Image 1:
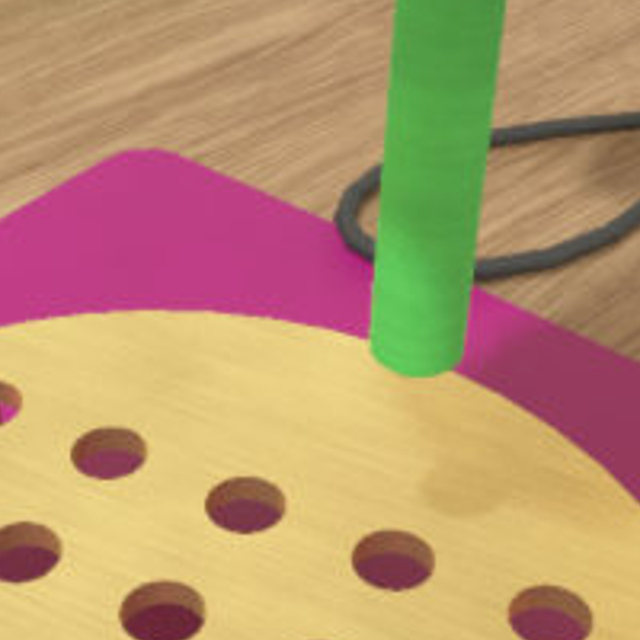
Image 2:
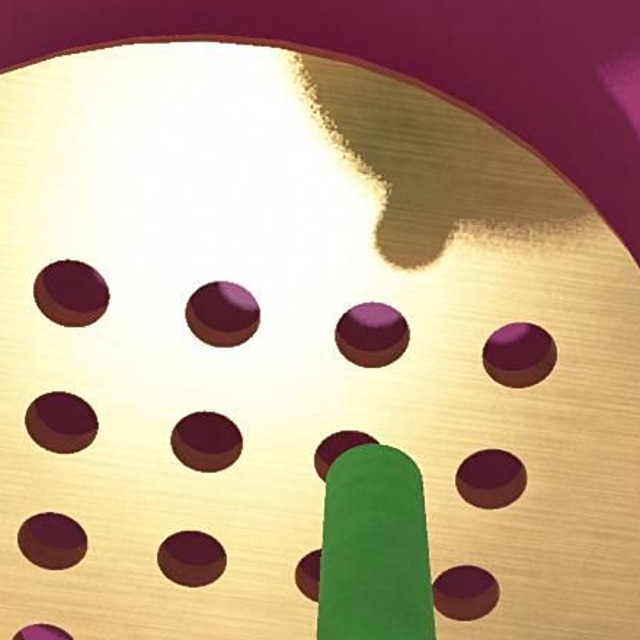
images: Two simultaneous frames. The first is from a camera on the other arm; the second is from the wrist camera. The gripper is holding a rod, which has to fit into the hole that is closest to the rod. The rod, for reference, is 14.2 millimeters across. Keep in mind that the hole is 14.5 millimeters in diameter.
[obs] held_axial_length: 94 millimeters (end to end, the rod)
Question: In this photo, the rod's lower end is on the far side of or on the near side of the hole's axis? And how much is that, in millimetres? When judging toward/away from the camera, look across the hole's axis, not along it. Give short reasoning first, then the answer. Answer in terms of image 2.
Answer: Image 2: tip at [374, 480], hole at [372, 335]
Image 1: tip at [415, 352], hole at [393, 559]
Let g be the gap along the axis, d the offset away from image 2's camera, and s the offset to the right in image 2
s ≈ 0.1 mm
In image 2 it looks 20.5 mm out along the axis: 0.52 g + 0.85 d = 20.5
In image 1 it looks 31.3 mm out along the axis: 0.69 g - 0.71 d - 0.14 s = 31.3
Solving: g = 43.1 mm, d = -2.2 mm
So: 2.2 mm to the near side
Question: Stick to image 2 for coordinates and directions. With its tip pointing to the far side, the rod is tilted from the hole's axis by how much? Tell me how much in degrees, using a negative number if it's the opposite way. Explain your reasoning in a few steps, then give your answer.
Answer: If it were straight, the rod would be seen about 39° from end-on
It's seen about 39° from end-on
Its back end leans 39 - 39 = 0°
So: 0
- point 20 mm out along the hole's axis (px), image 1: [401, 474]
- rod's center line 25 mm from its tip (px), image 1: [429, 212]
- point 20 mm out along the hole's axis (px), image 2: [373, 398]
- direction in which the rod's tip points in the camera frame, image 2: [0.00, -0.28, 0.96]
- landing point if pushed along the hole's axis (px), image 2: [372, 325]
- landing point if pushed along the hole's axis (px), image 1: [397, 550]
